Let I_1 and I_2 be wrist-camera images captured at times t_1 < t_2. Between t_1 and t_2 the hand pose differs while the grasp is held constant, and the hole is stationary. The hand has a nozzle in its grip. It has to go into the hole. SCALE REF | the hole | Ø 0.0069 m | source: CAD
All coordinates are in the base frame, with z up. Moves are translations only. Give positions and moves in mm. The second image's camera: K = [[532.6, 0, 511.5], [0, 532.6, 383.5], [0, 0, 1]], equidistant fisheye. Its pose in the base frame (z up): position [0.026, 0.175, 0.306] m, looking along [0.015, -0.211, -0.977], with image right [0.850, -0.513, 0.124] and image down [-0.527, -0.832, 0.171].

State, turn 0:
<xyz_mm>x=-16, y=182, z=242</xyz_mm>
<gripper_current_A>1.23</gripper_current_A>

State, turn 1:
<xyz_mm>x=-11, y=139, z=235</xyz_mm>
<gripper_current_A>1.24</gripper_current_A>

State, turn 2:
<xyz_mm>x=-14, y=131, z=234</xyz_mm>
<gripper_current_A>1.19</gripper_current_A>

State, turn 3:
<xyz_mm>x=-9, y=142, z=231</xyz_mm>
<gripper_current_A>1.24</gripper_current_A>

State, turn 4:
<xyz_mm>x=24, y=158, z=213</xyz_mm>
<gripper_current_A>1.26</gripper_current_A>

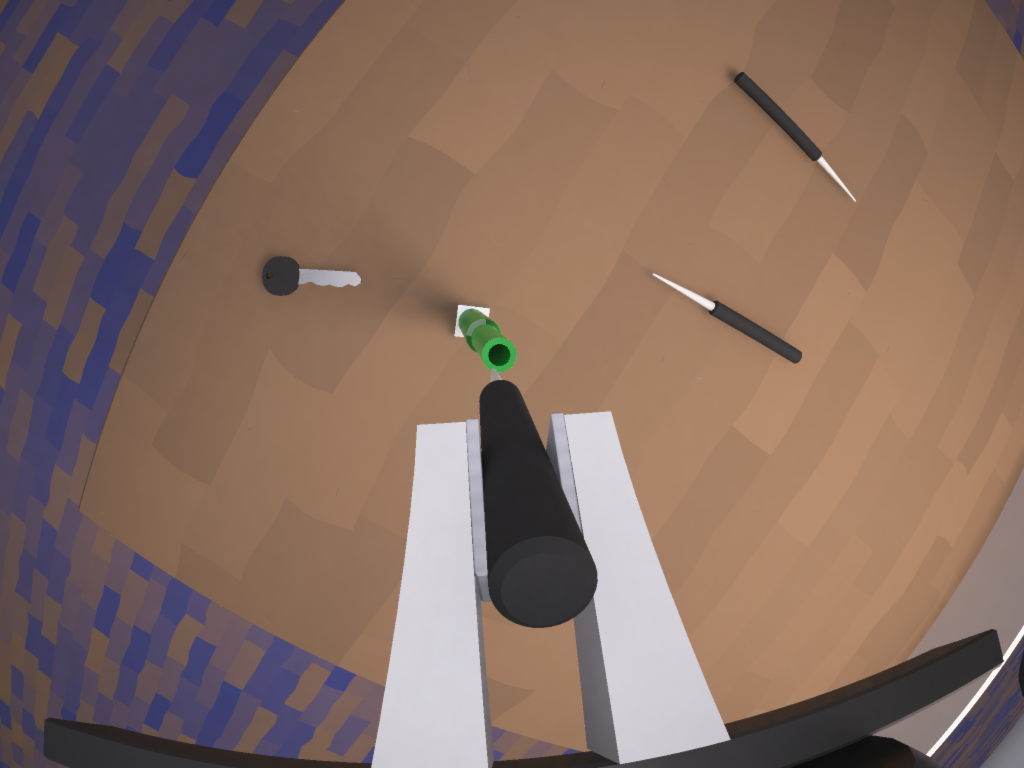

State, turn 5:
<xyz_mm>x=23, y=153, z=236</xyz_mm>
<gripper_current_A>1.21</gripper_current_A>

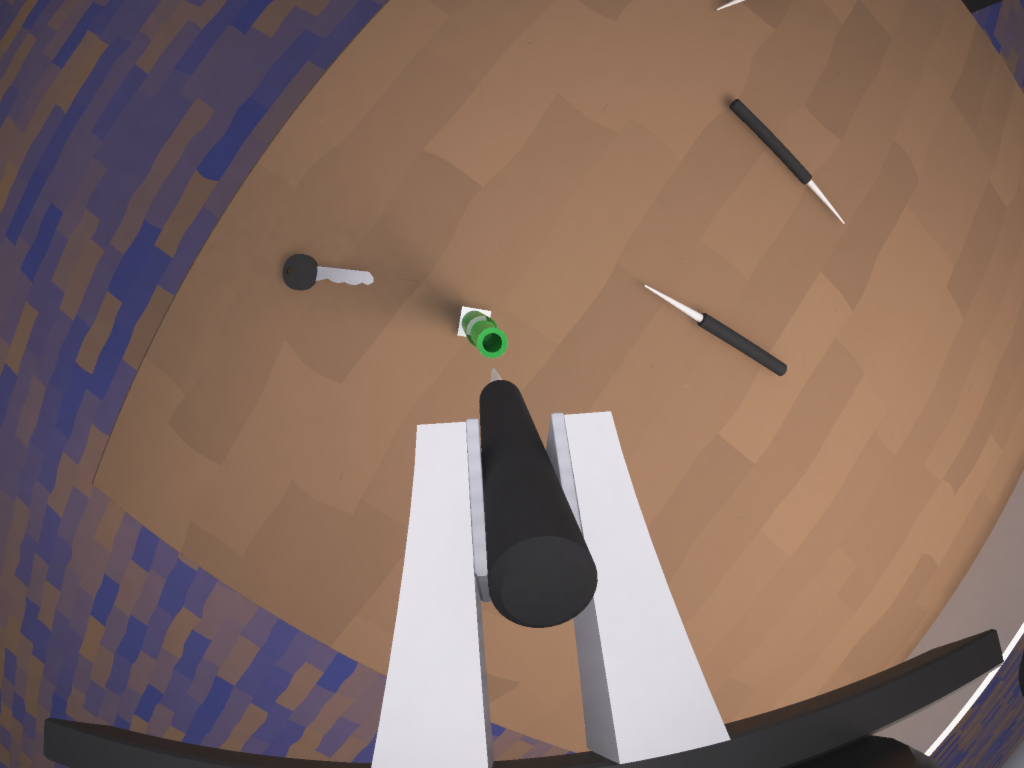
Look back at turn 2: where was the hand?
x=-14, y=131, z=234
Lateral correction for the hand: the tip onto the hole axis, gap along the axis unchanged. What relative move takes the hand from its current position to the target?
x=5, y=3, z=0
